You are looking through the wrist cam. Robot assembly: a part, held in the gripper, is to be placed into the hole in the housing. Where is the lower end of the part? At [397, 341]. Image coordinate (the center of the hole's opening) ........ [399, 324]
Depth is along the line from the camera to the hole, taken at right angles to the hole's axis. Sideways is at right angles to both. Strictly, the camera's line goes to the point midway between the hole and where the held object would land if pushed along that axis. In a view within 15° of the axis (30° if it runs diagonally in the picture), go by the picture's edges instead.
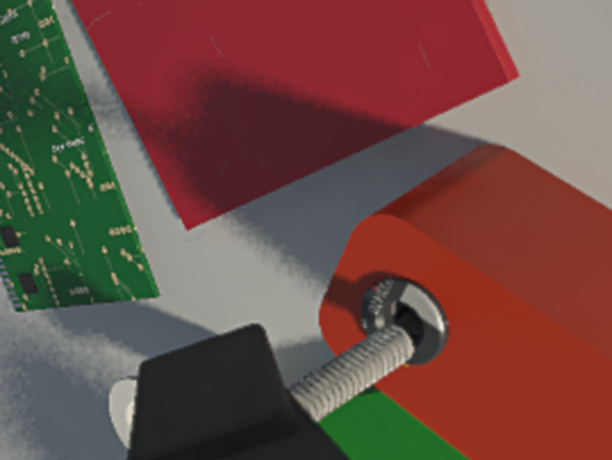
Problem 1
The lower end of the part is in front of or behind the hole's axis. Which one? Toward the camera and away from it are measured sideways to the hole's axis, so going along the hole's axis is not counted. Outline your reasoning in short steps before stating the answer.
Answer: Tip at [397, 341], hole at [399, 324]
Gap along the axis ≈ 4.5 mm
Pushed straight in, it lands at [413, 328]
Its miss has a component of 7.3 px toward the viewer
Scale that way ≈ 5.2 px/mm
Offset = 7.3 / 5.2 = 1.4 mm
So: in front
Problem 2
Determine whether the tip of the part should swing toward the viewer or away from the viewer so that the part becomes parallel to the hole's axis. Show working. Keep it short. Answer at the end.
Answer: If it were straight, the part would be seen about 42° from end-on
It's seen about 50° from end-on
Its tail end leans 50 - 42 = 8° away from the viewer, so its tip points toward the viewer
So: away
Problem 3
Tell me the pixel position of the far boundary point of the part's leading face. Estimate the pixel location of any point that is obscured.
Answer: [387, 350]
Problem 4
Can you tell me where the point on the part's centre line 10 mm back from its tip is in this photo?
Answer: [350, 372]
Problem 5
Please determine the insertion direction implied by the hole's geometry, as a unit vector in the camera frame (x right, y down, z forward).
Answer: [0.67, -0.38, 0.64]
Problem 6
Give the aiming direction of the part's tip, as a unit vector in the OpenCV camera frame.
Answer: [0.77, -0.38, 0.52]
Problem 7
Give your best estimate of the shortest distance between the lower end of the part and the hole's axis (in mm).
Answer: 2.3
